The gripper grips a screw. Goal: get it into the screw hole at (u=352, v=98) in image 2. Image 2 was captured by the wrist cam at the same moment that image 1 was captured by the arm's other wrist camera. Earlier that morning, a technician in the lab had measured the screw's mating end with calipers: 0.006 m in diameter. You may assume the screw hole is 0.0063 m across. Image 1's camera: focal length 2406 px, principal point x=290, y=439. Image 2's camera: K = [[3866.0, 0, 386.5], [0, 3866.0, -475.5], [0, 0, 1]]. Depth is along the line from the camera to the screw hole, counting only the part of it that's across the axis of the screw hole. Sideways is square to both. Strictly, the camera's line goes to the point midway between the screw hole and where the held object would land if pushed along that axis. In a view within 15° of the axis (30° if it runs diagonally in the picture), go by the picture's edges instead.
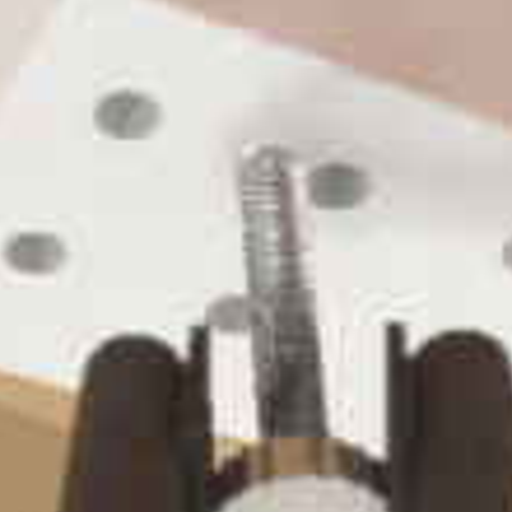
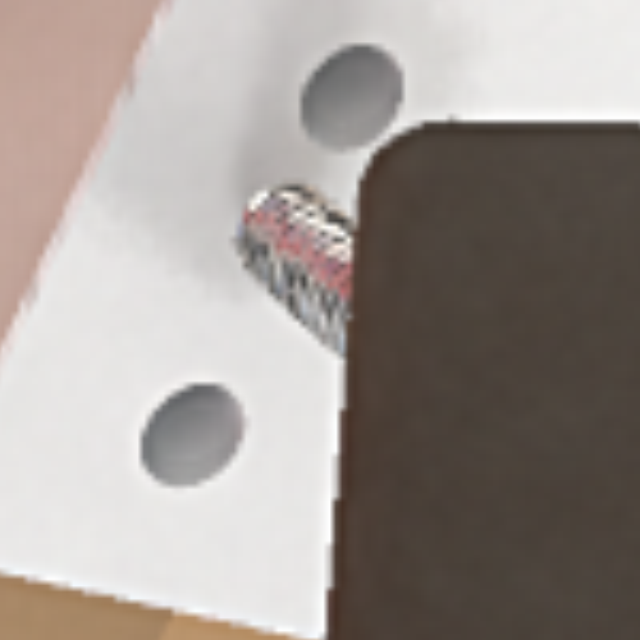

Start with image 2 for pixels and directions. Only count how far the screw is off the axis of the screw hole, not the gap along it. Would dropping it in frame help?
No
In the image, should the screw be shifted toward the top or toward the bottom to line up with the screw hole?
Toward the top
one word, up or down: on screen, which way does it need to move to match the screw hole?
up
